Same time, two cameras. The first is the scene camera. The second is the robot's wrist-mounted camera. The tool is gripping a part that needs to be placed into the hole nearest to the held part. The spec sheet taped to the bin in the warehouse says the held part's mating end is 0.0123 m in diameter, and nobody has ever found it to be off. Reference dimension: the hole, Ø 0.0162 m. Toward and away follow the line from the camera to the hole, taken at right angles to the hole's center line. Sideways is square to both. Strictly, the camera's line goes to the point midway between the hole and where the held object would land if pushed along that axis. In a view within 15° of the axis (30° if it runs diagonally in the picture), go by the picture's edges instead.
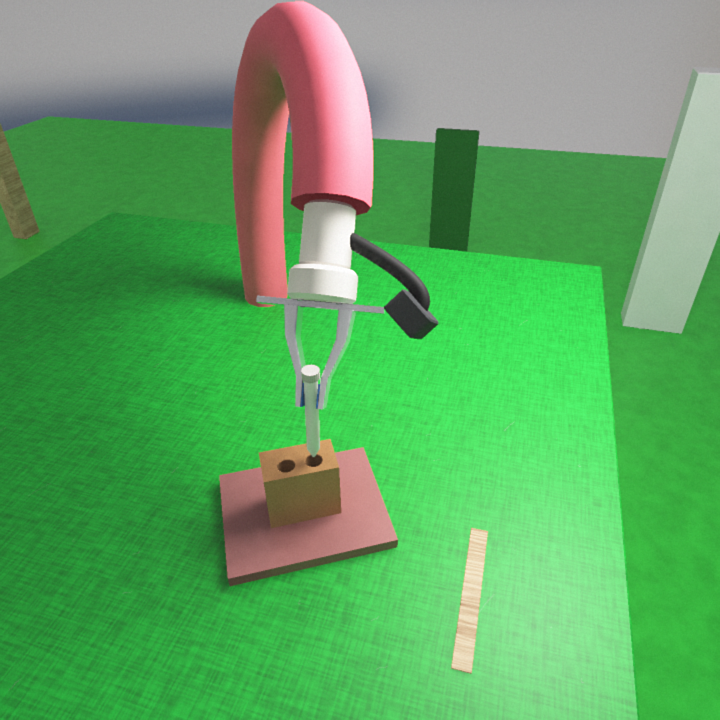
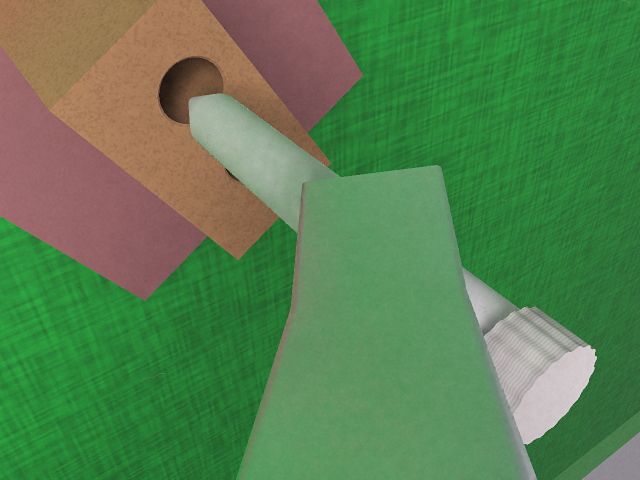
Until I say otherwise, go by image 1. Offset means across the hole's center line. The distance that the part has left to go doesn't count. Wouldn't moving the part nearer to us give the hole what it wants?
Yes
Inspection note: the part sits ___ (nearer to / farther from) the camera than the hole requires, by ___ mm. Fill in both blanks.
Farther from, 1.8 mm
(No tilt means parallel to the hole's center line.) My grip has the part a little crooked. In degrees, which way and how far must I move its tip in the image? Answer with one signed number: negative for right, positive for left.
-2°
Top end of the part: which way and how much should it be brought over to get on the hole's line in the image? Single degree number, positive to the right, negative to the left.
-2°
